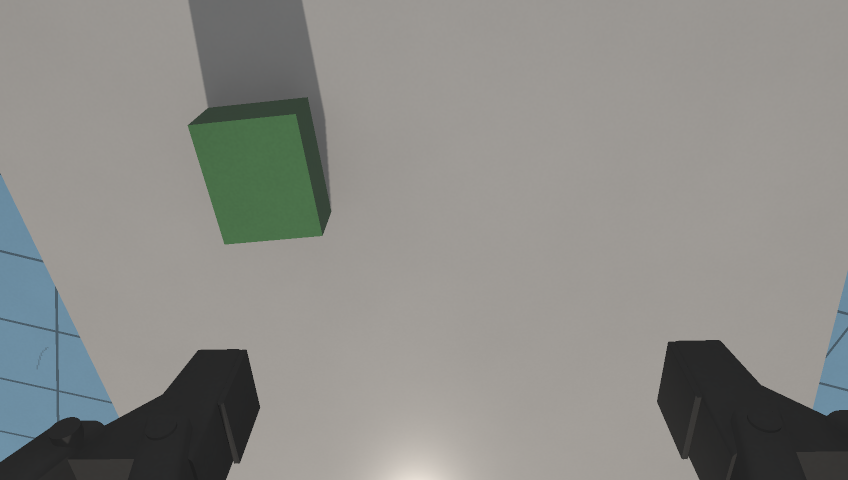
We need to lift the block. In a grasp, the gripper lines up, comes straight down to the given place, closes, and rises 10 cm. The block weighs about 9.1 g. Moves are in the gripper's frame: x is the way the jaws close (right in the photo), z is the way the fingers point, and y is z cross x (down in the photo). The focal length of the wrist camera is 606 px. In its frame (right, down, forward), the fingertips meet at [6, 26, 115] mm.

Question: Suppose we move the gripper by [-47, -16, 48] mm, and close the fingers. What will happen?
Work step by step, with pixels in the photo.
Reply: Open fingertips: [111, 203] and [417, 194]
Their height above the table: 7 mm
Way in: clear.
The fingers overlap it by 7 mm from their tips.
Width at the pads: 24 mm
Once gripped, the pads press on it head-on.
Weight: about 9.1 g
Center of mass: [265, 172], 7 mm horizontally from the middle of where it's gripped
The pads can hold that.
Answer: It's held firmly, and lifts cleanly.
